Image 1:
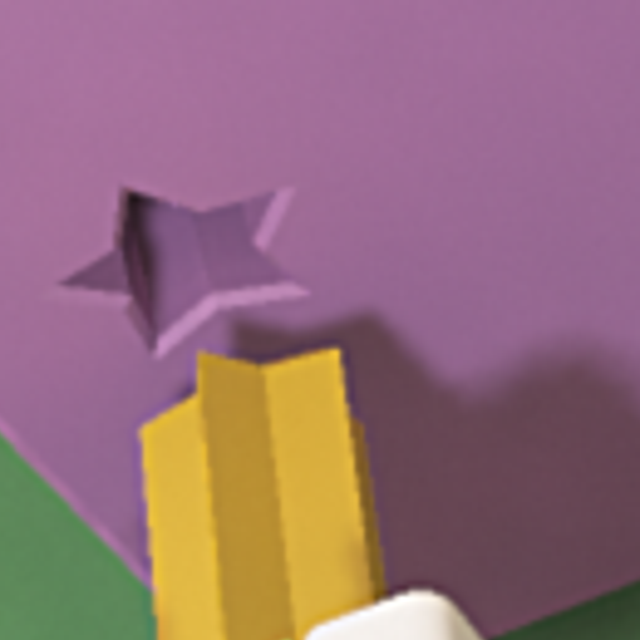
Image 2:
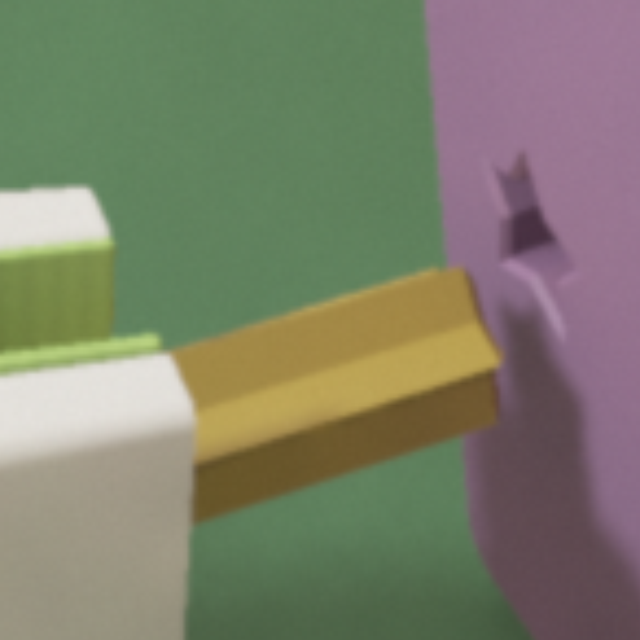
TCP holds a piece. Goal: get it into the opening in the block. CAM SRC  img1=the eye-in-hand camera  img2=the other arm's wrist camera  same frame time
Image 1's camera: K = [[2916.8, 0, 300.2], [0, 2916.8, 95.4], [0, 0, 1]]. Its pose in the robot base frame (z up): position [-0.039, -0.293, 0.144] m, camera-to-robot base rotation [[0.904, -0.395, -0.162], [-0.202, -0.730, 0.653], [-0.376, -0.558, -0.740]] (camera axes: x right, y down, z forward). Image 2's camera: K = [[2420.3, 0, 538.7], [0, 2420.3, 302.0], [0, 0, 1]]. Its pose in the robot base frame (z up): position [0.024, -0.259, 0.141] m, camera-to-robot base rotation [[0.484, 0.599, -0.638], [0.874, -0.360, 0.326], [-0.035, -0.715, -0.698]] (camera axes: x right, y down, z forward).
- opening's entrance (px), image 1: [184, 266]
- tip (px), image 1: [255, 393]
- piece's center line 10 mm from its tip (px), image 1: [277, 585]
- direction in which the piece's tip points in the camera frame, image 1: [-0.11, -0.77, 0.63]
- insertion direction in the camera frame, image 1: [-0.20, -0.73, 0.65]
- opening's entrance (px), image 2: [527, 236]
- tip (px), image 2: [480, 334]
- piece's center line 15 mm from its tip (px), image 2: [238, 411]
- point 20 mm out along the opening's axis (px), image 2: [208, 364]
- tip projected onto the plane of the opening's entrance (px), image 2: [532, 312]
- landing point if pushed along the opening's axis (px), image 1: [240, 333]

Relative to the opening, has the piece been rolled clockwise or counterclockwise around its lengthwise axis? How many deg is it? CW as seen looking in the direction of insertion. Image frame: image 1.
counterclockwise, 6.6°

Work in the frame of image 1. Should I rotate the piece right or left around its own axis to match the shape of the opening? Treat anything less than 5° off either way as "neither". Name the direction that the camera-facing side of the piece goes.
right

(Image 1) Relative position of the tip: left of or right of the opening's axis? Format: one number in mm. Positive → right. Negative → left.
2

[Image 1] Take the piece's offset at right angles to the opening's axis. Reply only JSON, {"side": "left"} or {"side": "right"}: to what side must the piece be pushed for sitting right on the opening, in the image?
{"side": "left"}

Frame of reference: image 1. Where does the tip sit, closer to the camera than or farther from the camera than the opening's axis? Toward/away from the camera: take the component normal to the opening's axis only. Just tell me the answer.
farther

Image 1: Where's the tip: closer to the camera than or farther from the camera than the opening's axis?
farther

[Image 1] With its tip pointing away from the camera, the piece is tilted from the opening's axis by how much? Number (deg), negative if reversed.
-1.5

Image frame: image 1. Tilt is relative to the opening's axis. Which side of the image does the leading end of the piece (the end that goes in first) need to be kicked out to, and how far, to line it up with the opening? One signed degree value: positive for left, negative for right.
5.8°

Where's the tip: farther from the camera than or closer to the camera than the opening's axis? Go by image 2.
farther

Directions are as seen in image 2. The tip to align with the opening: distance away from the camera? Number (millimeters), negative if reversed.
-4
